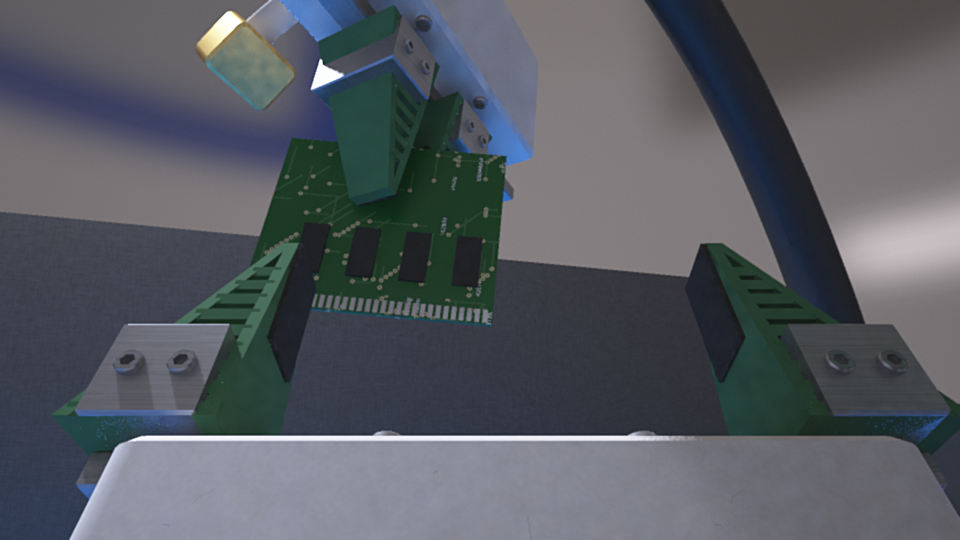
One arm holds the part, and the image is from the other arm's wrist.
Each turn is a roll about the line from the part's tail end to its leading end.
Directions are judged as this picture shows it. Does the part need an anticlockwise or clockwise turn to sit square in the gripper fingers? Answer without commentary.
anticlockwise

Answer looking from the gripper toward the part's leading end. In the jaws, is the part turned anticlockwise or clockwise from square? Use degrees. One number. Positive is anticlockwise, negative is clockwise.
31

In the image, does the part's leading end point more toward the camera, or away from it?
toward
